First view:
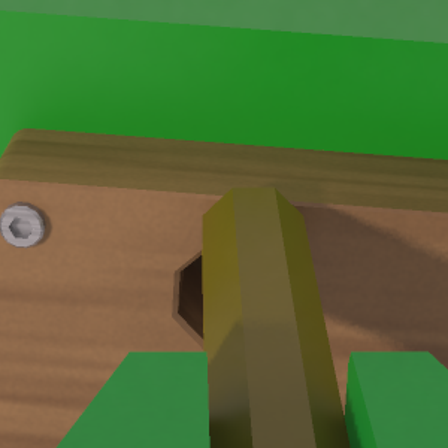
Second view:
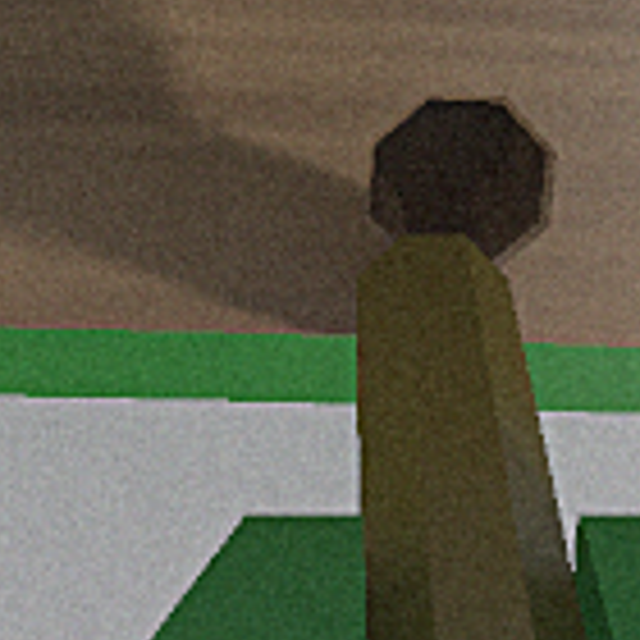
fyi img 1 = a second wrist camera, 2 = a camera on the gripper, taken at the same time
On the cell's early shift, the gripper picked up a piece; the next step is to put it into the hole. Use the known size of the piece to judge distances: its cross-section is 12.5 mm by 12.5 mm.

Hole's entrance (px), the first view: (233, 299)
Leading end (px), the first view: (252, 235)
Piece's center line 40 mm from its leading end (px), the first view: (269, 393)
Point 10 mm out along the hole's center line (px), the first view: (230, 333)
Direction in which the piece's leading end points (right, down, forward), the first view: [0.00, -0.50, 0.87]
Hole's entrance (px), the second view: (458, 186)
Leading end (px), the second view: (431, 307)
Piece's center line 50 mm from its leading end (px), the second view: (467, 617)
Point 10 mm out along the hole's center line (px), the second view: (473, 227)
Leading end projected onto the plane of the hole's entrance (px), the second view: (429, 297)
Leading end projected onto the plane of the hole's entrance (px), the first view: (252, 228)
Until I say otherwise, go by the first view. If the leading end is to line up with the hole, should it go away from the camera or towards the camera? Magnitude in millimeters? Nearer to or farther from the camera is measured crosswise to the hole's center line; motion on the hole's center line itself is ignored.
Away, 9.9 mm
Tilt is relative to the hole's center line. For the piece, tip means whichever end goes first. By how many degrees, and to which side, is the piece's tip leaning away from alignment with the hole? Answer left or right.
3.3 degrees, left
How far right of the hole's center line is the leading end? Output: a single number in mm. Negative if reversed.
+2.0
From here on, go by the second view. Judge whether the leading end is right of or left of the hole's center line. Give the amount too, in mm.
Left, 5.1 mm
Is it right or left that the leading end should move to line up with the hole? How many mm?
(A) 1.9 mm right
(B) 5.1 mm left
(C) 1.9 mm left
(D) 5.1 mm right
D
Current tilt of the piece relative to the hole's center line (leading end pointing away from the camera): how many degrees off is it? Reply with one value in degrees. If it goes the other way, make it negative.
+1.4
